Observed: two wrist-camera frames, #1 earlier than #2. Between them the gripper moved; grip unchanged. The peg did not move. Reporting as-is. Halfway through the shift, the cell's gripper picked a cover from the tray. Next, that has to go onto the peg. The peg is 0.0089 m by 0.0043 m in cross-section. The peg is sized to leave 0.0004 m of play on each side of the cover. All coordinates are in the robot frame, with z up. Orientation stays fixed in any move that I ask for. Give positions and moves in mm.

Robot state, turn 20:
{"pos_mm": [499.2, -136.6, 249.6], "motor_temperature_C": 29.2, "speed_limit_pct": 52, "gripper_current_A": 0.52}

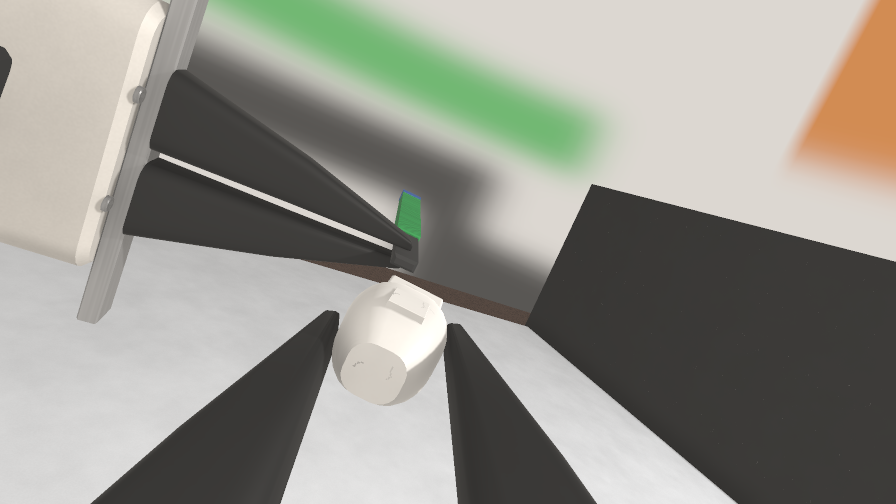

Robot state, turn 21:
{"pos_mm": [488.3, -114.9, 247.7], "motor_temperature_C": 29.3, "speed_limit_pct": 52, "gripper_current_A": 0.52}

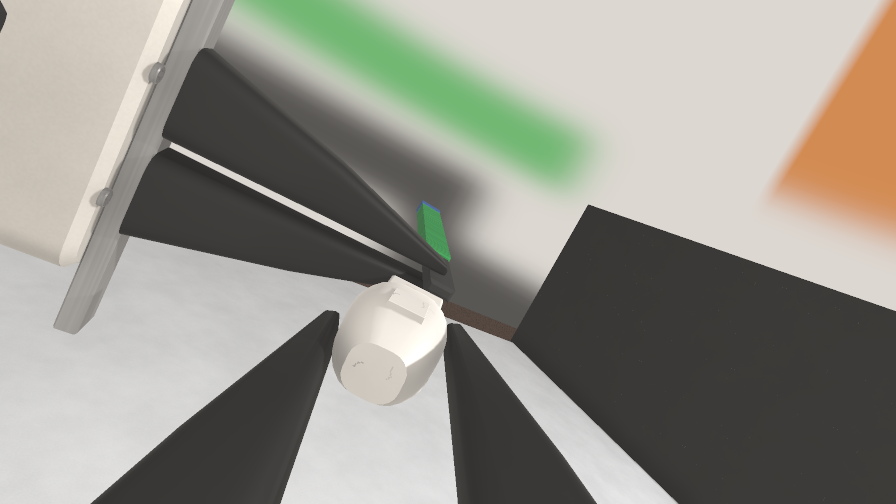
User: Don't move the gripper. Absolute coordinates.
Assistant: [488.3, -114.9, 247.7]
